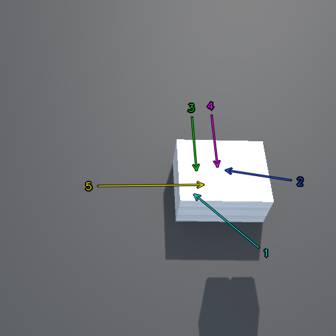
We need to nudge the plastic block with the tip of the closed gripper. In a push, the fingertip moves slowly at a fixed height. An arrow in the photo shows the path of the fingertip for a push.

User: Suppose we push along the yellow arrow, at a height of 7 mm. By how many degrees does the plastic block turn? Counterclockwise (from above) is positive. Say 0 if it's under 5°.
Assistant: 0
